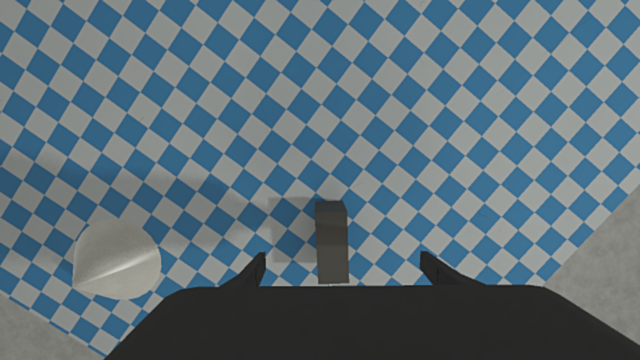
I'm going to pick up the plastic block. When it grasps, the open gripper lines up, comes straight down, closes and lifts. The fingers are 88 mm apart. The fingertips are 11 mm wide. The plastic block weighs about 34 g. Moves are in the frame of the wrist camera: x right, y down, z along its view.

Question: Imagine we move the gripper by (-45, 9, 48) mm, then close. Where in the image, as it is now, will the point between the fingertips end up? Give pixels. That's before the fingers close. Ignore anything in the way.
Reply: (277, 252)

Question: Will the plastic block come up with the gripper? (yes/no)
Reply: no

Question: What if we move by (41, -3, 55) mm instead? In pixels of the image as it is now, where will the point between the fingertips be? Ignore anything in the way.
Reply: (389, 234)

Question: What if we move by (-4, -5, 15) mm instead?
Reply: (333, 245)
